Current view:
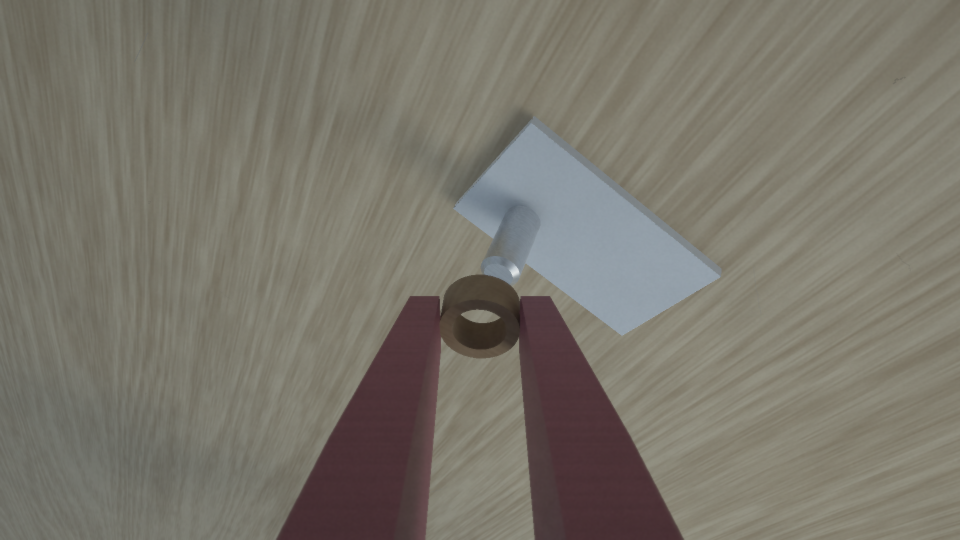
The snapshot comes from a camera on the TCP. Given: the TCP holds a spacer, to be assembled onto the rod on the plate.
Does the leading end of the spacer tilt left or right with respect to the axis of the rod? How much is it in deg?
13 degrees left

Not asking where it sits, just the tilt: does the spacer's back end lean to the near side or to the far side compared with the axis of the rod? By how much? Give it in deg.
9 degrees to the near side

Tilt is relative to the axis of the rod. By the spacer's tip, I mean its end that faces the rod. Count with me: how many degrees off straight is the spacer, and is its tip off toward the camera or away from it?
9 degrees, away from the camera.

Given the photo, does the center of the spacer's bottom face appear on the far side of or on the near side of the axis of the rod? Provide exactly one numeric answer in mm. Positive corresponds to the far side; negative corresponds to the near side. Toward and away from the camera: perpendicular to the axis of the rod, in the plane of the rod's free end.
-16
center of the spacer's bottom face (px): (481, 303)
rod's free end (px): (498, 275)
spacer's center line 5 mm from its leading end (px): (480, 317)
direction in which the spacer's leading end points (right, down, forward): [0.06, -0.62, 0.78]
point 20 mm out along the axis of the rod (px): (477, 323)
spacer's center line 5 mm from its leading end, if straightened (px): (475, 317)
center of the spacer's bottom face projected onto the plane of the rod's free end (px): (511, 237)
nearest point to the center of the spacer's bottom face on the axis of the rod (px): (469, 340)
